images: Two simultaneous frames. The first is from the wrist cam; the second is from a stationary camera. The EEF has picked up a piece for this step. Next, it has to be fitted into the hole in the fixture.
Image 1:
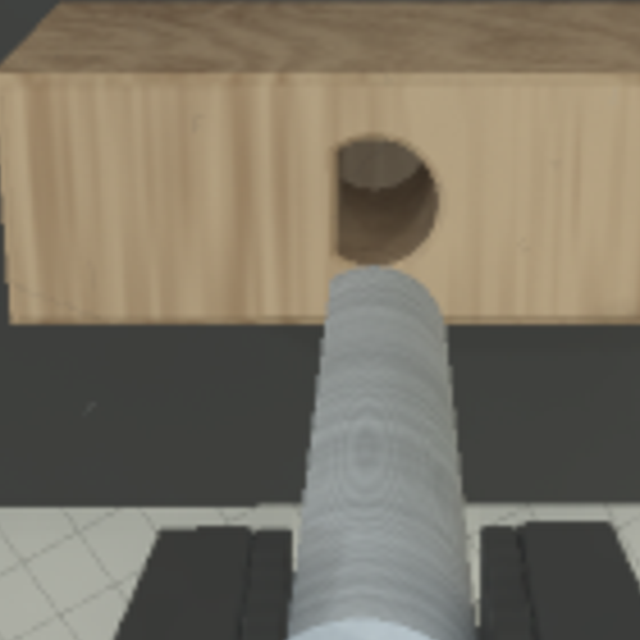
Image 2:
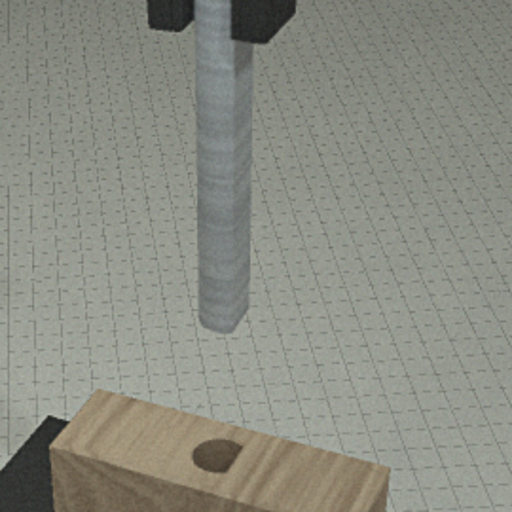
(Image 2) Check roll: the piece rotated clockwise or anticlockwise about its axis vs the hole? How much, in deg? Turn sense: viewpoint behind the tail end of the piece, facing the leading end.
Anticlockwise, 1 degree

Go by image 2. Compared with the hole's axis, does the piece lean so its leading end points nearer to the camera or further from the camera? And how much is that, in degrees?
Further, 3 degrees

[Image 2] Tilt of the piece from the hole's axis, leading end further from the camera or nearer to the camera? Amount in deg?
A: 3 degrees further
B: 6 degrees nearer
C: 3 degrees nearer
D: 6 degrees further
A

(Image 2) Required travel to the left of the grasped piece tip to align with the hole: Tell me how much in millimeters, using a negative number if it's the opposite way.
1.2

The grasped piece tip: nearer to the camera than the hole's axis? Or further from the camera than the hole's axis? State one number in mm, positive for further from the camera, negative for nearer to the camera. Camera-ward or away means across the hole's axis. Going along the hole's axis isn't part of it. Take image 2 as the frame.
2.7

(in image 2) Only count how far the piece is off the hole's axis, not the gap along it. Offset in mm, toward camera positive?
-2.7 mm

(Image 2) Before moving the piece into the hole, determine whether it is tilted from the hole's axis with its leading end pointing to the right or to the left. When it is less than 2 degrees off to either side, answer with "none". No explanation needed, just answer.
none
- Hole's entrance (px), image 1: (374, 205)
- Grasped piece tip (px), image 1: (373, 337)
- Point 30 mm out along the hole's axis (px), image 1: (374, 272)
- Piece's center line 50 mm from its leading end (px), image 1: (368, 498)
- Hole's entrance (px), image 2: (219, 453)
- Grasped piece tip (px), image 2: (226, 317)
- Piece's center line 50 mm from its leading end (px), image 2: (226, 146)
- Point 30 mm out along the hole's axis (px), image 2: (220, 365)
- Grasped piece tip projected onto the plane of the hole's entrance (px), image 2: (223, 447)
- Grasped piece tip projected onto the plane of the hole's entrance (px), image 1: (373, 229)

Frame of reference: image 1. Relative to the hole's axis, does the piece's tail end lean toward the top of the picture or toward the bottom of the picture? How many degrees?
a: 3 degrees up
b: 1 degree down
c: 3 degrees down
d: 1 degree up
a

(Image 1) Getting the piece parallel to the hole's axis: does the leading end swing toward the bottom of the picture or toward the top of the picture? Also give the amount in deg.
Up, 3 degrees

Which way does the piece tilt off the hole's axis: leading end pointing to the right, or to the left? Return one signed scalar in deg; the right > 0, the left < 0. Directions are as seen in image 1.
0
